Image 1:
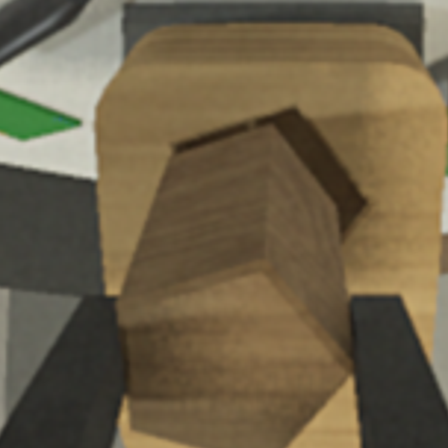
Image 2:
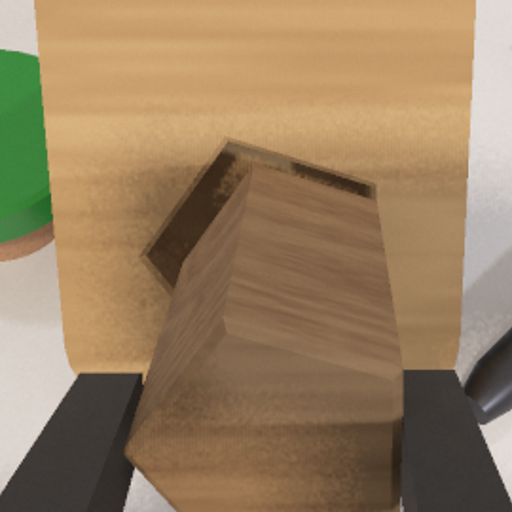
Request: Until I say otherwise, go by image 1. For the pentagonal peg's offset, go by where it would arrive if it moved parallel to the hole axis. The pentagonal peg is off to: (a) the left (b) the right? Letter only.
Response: a
